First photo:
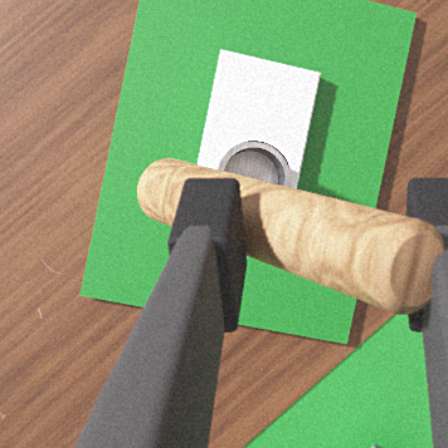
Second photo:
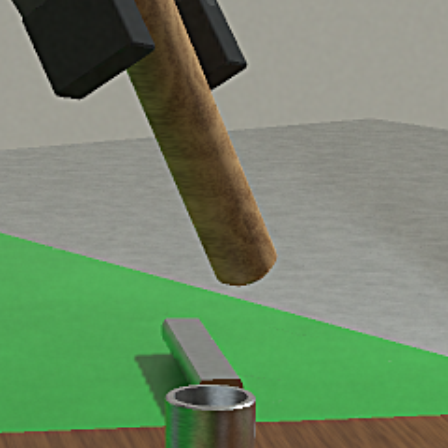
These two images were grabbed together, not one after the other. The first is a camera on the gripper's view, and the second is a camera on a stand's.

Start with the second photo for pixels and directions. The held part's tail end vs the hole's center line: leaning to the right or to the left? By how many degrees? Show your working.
Tip at [248, 270]
50 mm back along its center line: [171, 86]
If it were straight, that would be at [253, 49]
The difference has a component of 80.7 px to the left
At about 4.61 px/mm, that's 80.7 / 4.61 = 17.5 mm
Its tail end leans asin(17.5 / 50) = 20° that way, so its tip points to the right
Final answer: left, 20 degrees

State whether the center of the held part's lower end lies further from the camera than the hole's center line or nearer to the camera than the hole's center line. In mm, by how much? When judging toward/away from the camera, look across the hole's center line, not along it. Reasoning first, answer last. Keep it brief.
Tip at [248, 270], hole at [210, 396]
Gap along the axis ≈ 24.0 mm
Pushed straight in, it lands at [246, 372]
Its miss has a component of 24.3 px further from the camera
Scale that way ≈ 1.18 px/mm
Offset = 24.3 / 1.18 = 20.6 mm
Final answer: further, 20.6 mm

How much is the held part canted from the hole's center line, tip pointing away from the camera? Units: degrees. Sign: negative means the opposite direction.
22
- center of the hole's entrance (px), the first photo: [254, 178]
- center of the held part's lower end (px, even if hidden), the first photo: [164, 189]
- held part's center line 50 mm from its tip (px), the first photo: [284, 227]
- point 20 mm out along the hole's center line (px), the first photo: [258, 177]
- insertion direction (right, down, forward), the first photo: [-0.16, -0.06, 0.99]
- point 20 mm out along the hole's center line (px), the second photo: [212, 306]
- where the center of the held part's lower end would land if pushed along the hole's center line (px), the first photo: [169, 189]

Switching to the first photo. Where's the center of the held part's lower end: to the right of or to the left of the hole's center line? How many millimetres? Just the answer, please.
left, 21.8 mm

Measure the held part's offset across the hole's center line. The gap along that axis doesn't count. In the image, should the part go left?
No
